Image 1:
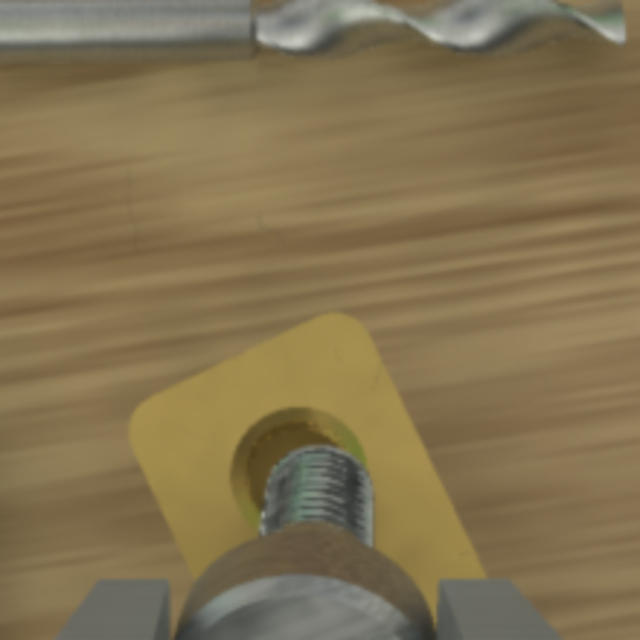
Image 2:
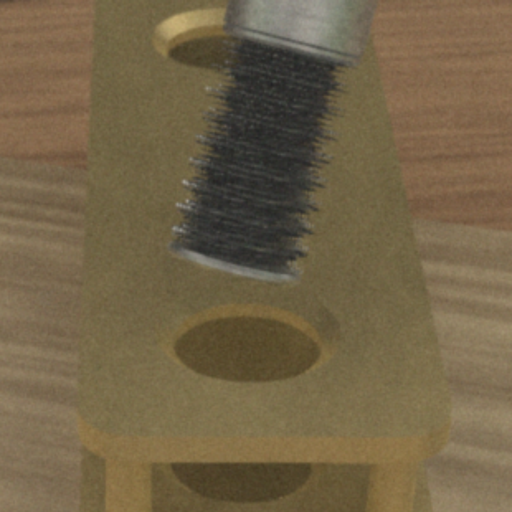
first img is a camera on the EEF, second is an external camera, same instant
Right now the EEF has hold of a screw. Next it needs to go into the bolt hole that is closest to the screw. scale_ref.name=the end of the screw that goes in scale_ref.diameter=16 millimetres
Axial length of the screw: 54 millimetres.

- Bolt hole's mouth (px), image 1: (299, 475)
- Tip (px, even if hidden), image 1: (320, 491)
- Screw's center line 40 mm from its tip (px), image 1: (307, 635)
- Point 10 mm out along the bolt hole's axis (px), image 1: (298, 473)
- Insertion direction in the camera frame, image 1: [0.03, 0.04, 1.00]
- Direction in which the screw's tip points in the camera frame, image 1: [0.07, -0.41, 0.91]
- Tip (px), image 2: (232, 268)
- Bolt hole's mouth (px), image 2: (247, 330)
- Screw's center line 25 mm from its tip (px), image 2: (292, 41)
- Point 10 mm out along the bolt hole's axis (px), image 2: (251, 252)
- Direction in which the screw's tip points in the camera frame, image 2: [-0.24, 0.93, 0.28]
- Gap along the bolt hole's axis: 5.8 mm
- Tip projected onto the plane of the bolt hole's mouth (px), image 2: (230, 313)
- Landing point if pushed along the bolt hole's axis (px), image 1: (320, 492)
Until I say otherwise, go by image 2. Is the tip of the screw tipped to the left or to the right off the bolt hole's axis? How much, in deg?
Left, 12 deg
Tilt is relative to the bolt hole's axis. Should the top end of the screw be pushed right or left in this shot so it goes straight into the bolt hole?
Left.
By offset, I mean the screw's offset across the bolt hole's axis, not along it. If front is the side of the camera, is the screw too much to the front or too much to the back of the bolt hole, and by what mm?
Too much to the back, 3.6 mm.
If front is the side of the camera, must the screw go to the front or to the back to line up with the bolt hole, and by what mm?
To the front, 3.6 mm.
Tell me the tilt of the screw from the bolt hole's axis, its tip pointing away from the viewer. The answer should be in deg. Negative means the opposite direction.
-24
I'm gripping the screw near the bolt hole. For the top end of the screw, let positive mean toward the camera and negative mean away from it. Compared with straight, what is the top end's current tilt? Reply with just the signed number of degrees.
-24
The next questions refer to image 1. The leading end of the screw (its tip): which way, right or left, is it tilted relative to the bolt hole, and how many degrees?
Right, 3°
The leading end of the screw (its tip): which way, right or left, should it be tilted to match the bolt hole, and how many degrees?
Left, 3°
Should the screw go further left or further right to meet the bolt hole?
left
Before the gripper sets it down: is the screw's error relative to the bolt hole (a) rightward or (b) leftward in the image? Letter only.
a
